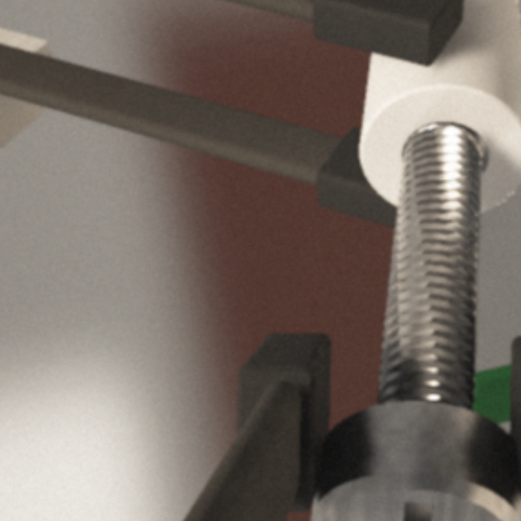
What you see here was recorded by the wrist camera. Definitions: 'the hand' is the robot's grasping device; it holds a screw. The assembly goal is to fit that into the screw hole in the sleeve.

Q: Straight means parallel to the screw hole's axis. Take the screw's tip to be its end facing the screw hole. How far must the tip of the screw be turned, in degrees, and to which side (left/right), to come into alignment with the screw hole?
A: 1.6 degrees, left
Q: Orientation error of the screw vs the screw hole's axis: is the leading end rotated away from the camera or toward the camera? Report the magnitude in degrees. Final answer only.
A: 3.0° toward
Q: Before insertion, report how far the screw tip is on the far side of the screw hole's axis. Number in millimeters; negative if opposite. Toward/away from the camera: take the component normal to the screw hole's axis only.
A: -2.4
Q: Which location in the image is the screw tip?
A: [443, 151]
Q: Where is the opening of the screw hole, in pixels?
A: [445, 156]
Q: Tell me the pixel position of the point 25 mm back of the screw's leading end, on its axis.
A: [434, 275]
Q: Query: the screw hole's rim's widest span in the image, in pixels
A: 88
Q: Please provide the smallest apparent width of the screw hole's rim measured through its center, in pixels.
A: 68
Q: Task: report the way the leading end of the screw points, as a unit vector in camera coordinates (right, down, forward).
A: [0.04, -0.66, 0.75]
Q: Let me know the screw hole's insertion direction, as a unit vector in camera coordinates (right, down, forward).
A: [0.01, -0.62, 0.79]
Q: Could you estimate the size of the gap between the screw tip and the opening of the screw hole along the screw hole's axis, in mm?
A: 1.8
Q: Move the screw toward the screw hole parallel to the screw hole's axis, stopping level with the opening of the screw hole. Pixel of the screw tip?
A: [443, 144]
